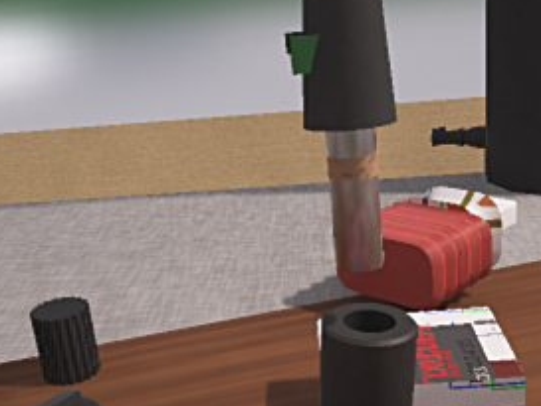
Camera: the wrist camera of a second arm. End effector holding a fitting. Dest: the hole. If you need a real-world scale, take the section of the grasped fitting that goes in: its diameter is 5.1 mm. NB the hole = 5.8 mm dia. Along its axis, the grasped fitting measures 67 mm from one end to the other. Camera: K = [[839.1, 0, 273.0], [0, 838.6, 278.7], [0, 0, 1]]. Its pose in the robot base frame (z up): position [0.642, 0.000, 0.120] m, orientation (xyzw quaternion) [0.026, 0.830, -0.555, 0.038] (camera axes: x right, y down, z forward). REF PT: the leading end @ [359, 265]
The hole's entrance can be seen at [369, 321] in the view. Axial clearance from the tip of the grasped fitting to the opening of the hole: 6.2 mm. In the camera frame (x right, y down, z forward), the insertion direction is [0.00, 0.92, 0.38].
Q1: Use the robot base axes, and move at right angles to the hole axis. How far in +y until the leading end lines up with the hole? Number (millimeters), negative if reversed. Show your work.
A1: Move right ≈ 1.3 mm, along [-0.99, 0.12, -0.09]
Move away from the camera ≈ -0.4 mm, along [-0.12, -0.99, -0.01]
y: 1.3 × 0.12 + -0.4 × -0.99 = 0.6 mm
=> +0.6
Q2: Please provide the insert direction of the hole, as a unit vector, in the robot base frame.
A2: [0.09, 0.00, -1.00]
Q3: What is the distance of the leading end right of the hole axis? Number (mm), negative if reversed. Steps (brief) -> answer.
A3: Leading end at [359, 265], hole at [369, 321]
Gap along the axis ≈ 6.2 mm
Pushed straight in, it lands at [357, 318]
Its miss has a component of 12.3 px left
Scale that way ≈ 9.29 px/mm
Offset = 12.3 / 9.29 = 1.3 mm
=> -1.3
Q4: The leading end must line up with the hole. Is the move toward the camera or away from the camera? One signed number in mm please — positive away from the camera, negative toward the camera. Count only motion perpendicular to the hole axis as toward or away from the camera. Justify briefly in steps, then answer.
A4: Leading end at [359, 265], hole at [369, 321]
Gap along the axis ≈ 6.2 mm
Pushed straight in, it lands at [357, 318]
Its miss has a component of 1.7 px away from the camera
Scale that way ≈ 3.93 px/mm
Offset = 1.7 / 3.93 = 0.4 mm
=> -0.4
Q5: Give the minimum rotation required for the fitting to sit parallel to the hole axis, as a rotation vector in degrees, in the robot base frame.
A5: [-4, -6, 0]
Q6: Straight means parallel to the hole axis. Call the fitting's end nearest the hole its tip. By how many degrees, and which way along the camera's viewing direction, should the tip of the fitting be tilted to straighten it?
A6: 4° away from the camera
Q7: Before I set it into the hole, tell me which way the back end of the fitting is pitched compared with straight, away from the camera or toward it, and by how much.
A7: Away from the camera by 4°
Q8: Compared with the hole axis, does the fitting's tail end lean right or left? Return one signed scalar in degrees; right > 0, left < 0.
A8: -6
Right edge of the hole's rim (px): [396, 322]
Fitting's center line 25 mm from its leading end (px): [342, 19]
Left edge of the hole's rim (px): [342, 319]
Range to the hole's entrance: 9.1 cm
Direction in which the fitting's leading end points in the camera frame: [0.10, 0.95, 0.31]
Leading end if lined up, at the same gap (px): [372, 267]
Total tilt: 7°
